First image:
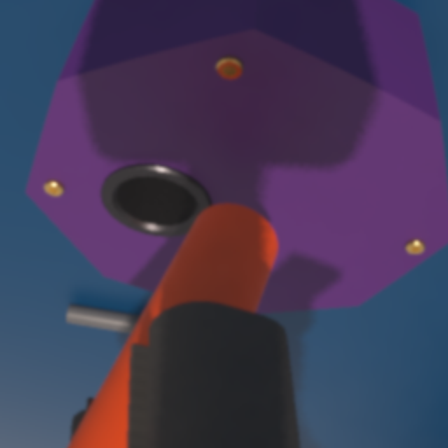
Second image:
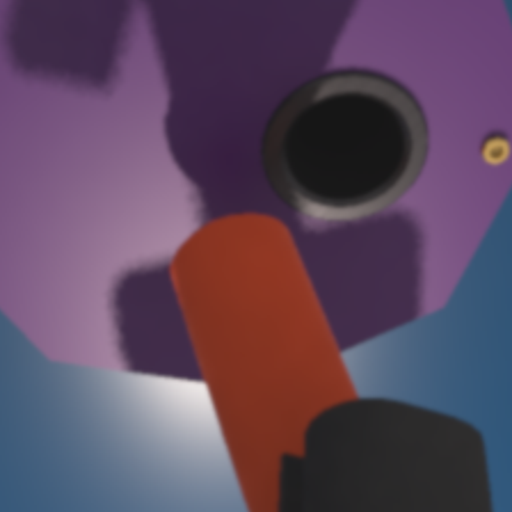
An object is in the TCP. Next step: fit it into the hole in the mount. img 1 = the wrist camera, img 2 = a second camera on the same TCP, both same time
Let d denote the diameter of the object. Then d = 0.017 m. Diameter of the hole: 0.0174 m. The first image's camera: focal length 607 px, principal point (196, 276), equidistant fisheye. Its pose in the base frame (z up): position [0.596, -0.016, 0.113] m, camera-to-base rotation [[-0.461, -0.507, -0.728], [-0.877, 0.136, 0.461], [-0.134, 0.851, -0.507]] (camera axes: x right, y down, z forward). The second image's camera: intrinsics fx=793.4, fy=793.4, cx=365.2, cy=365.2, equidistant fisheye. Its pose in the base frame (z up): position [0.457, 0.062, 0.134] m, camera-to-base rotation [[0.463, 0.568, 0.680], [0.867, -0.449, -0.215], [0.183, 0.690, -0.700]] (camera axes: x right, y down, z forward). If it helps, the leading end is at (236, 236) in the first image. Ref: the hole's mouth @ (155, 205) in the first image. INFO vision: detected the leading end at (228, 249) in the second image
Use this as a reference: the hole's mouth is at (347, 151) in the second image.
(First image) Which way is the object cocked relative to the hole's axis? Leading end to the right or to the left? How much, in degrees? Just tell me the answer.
13° right
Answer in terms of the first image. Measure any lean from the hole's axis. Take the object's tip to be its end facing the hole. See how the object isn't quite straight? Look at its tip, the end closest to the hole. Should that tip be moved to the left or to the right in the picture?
Left
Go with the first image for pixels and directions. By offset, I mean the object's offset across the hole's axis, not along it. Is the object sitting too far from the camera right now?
No
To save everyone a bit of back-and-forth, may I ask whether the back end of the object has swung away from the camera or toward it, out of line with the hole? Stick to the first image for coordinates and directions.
Toward
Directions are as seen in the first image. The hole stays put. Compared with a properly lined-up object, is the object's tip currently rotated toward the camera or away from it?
The tip is rotated 16° away from the camera.
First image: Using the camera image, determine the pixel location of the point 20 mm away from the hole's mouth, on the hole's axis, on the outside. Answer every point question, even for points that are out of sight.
(138, 285)
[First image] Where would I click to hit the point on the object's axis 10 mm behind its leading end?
(222, 268)
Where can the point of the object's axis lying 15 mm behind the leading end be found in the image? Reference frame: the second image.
(261, 339)
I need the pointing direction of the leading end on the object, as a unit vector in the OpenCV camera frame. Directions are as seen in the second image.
[-0.36, -0.83, 0.42]
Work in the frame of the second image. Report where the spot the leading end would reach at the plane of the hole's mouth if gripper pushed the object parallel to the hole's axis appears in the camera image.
(225, 207)
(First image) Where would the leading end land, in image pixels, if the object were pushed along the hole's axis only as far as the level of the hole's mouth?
(241, 193)
